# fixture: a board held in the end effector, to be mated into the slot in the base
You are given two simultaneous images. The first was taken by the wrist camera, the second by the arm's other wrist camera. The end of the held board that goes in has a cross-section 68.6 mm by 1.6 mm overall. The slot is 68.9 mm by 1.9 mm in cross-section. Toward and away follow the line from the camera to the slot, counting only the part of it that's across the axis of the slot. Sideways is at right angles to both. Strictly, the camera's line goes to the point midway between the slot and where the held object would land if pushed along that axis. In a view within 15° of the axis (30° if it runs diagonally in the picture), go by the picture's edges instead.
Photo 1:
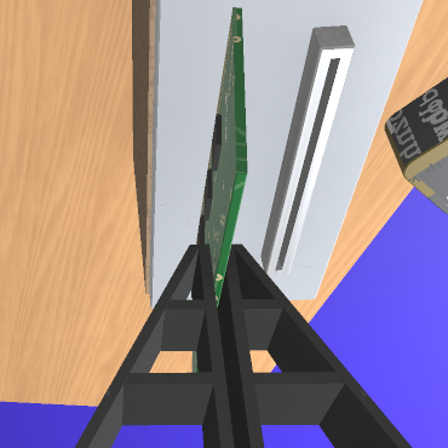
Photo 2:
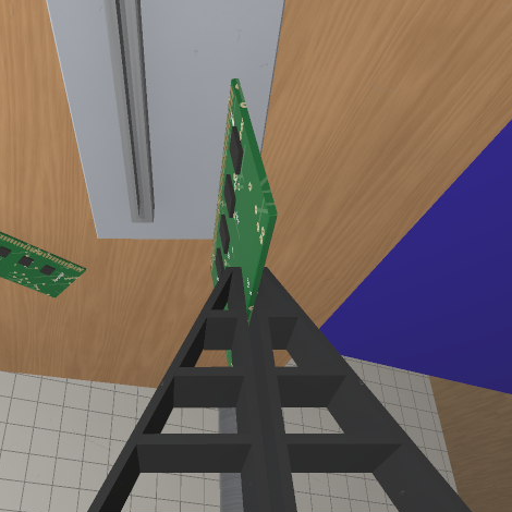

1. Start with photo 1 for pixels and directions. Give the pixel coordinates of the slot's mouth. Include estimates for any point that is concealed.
[302, 182]
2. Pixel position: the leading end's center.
[213, 152]
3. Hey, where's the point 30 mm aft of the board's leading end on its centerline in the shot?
[213, 262]
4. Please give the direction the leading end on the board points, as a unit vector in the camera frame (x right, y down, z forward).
[0.10, -0.82, 0.57]
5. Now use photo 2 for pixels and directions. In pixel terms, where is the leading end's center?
[221, 190]
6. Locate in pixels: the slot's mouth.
[133, 128]
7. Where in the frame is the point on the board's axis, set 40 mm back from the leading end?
[248, 314]
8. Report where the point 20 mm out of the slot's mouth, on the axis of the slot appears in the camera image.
[127, 186]
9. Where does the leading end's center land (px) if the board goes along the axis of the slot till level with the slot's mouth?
[220, 175]
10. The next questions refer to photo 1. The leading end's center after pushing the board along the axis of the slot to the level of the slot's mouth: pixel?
[210, 134]
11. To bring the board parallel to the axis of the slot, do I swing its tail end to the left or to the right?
right
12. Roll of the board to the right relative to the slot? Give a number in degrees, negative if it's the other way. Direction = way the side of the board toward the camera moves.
2
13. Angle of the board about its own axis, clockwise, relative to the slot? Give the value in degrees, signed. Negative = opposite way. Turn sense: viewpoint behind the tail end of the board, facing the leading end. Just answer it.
2
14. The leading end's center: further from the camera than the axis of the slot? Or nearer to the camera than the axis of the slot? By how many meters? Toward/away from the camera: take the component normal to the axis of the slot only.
nearer, 0.023 m
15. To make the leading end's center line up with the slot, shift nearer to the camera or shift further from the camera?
further
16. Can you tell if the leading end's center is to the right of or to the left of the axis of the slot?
left
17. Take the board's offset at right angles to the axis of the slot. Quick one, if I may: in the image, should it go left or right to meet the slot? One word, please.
right
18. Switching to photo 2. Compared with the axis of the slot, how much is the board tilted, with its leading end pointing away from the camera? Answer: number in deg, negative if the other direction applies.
1
